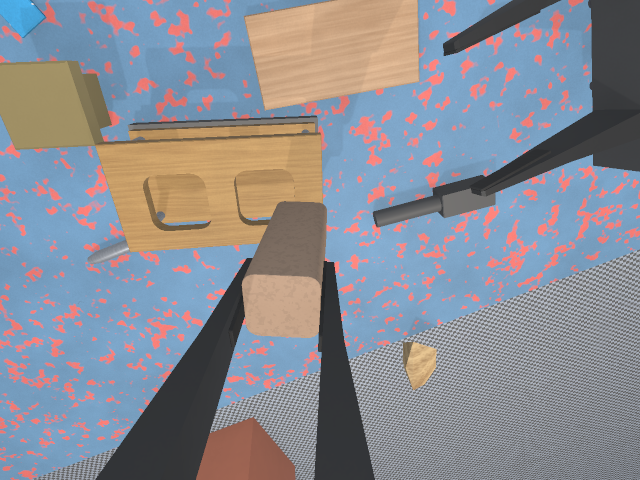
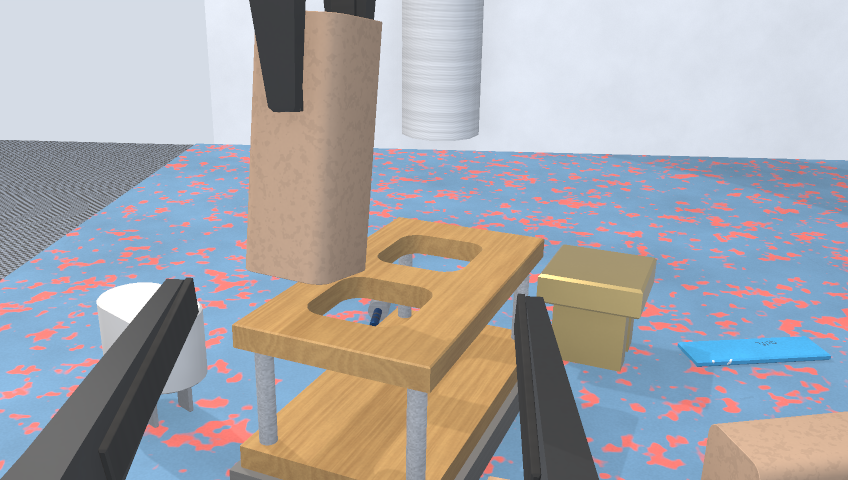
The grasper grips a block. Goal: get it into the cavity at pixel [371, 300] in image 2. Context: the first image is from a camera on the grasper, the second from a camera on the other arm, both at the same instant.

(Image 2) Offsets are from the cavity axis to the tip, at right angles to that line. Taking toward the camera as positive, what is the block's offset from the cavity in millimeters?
9.8 mm
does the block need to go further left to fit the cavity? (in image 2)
no
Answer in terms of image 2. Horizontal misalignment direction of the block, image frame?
left
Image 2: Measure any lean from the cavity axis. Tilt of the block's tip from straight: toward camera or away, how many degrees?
Toward, 7°
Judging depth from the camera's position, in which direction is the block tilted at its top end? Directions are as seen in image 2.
Away from the camera's position
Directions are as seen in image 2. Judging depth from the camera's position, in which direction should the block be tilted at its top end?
Toward the camera's position
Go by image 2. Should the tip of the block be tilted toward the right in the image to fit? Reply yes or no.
yes
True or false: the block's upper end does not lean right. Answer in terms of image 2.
false
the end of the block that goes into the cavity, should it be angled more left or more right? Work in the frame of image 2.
right
